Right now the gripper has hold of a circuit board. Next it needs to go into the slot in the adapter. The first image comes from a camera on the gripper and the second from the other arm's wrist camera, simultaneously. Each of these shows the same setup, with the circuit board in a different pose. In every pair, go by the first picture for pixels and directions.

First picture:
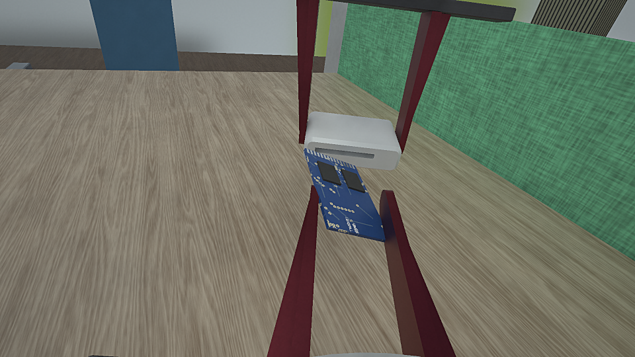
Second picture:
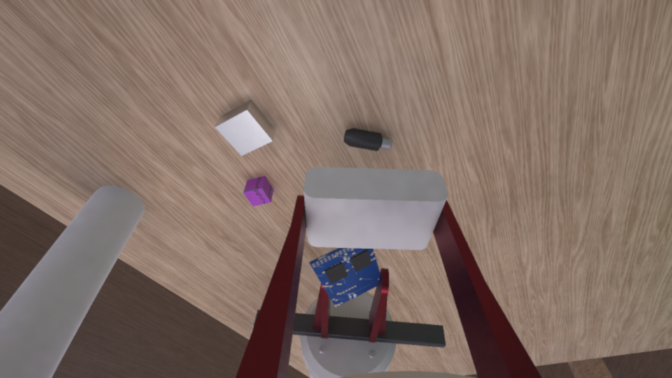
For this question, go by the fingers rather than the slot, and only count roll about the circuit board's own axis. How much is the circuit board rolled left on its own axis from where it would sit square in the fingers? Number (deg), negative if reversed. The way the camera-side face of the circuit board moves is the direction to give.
-26.5

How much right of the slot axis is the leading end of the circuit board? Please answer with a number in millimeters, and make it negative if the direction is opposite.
-7.7

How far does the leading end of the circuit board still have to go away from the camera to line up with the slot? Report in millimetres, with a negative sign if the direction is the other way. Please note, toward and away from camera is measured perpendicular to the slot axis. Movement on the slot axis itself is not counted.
+2.3

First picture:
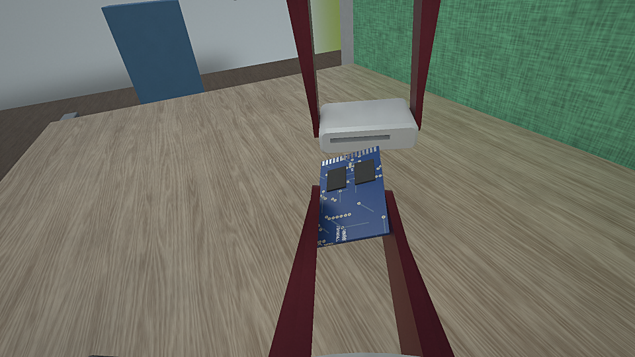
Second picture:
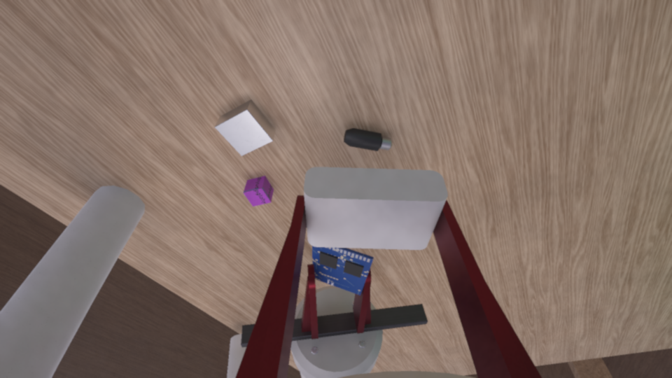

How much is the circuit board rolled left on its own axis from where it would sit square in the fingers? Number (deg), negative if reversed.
+25.9

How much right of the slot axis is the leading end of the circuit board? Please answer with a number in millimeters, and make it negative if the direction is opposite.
-6.4

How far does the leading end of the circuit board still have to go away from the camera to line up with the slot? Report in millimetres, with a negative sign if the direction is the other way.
-1.4

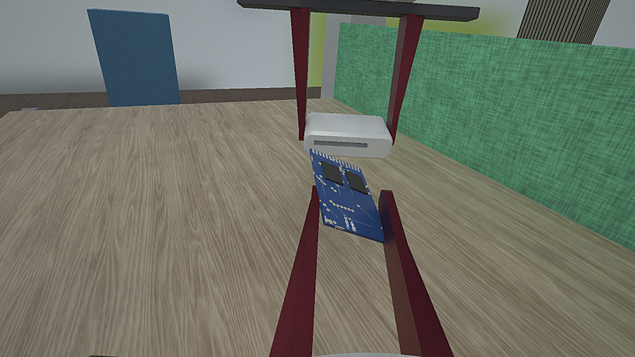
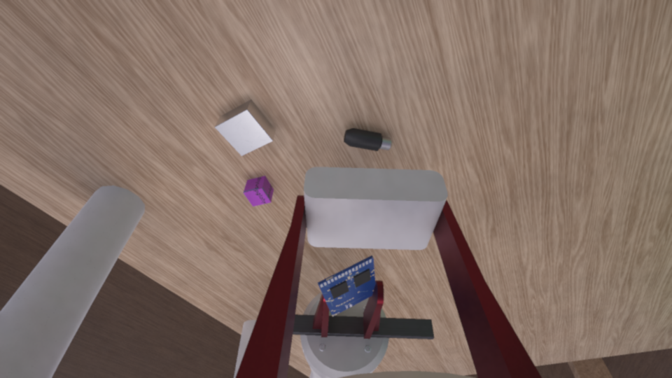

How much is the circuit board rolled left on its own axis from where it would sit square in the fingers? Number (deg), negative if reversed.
-26.5

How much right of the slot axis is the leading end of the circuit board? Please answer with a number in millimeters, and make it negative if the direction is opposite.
-3.7

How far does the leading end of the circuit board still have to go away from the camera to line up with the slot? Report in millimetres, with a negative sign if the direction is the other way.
+3.3

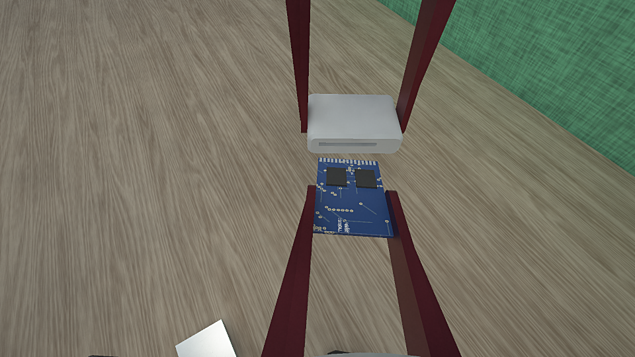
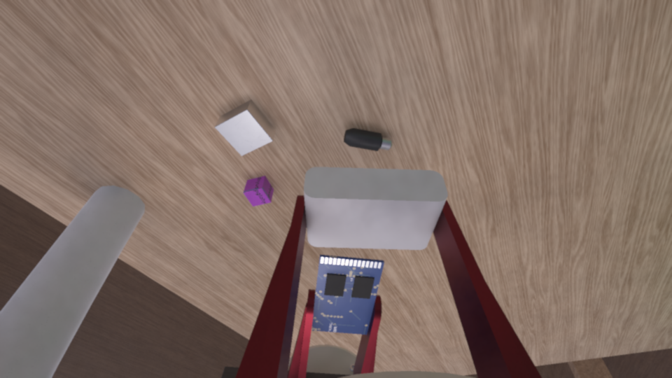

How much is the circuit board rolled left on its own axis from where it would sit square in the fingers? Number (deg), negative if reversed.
0.0

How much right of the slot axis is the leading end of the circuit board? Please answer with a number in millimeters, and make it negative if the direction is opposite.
-1.0

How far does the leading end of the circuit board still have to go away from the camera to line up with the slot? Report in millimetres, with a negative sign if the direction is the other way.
+3.1

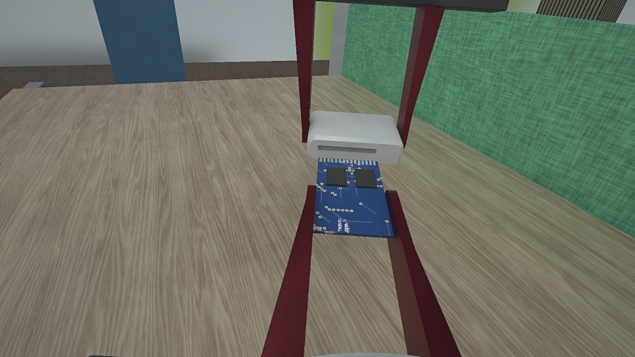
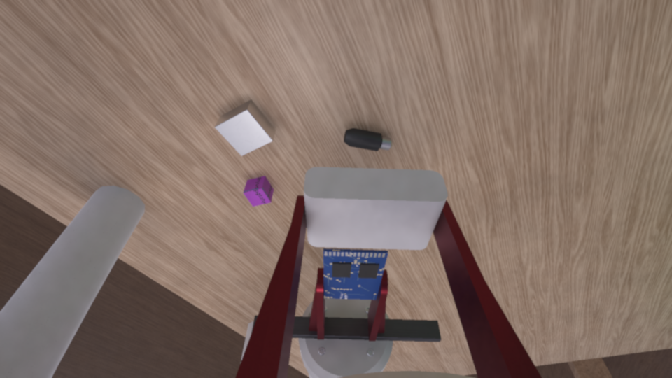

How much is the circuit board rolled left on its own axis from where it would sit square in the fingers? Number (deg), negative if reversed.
0.0

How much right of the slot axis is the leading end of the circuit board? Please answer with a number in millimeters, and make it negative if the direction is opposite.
0.0

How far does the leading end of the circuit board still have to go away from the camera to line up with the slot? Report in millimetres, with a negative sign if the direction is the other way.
0.0

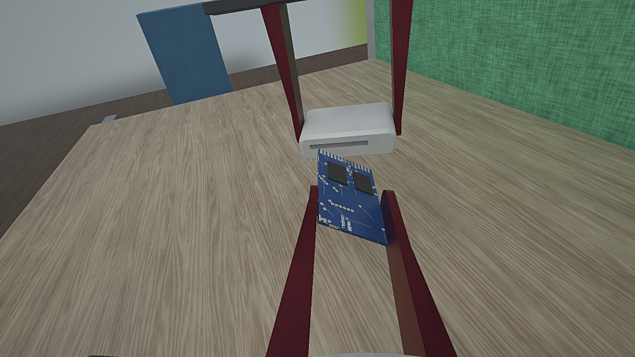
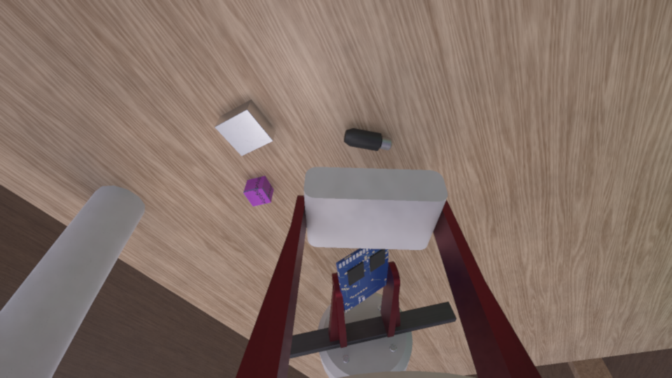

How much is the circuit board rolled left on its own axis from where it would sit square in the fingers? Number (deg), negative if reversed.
-21.9

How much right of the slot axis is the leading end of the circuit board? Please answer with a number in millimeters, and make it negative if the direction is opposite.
+4.2

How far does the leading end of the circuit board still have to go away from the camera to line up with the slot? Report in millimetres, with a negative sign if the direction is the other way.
-1.8
